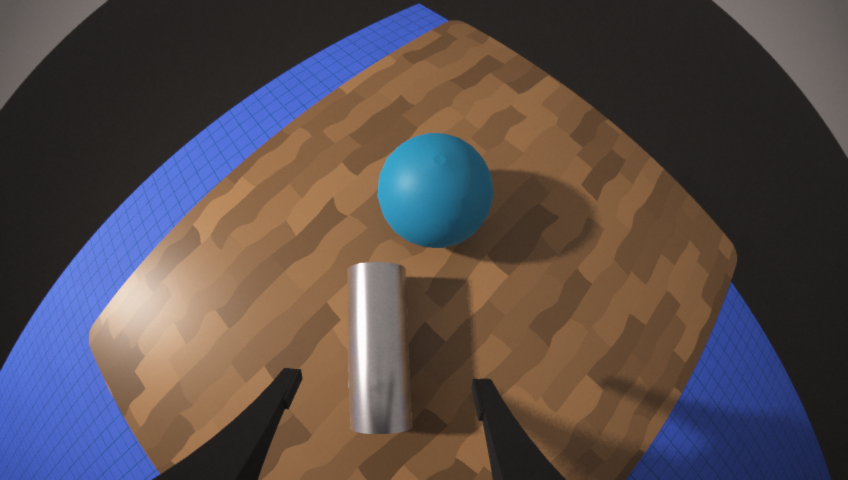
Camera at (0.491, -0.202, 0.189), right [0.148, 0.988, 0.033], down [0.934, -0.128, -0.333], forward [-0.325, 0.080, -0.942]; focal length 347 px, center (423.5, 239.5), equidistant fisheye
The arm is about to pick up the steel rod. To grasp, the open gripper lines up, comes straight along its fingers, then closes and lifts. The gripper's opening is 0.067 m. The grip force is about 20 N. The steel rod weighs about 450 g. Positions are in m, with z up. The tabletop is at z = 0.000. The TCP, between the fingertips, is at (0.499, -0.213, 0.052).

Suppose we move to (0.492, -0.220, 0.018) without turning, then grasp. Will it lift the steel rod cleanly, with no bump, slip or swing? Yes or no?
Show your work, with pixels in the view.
Open fingertips: (308, 357) and (443, 366)
Their height above the table: 0.018 m
Way in: clear.
The fingers overlap it by 0.016 m from their tips.
Width at the pads: 0.029 m
Once gripped, the pads press on it about 5° from head-on.
Weight: about 450 g
Center of mass: (378, 348)
The pads can hold that.
Answer: Yes

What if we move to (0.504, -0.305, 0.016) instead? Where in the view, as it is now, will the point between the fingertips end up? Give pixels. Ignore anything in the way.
(224, 395)

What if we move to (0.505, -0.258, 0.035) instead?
(292, 399)

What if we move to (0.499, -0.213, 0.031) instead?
(389, 377)

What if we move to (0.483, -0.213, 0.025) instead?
(387, 344)

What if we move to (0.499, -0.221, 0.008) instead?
(377, 377)

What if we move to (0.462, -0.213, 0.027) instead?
(379, 298)

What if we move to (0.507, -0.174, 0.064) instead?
(497, 387)

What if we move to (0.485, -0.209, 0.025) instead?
(396, 346)
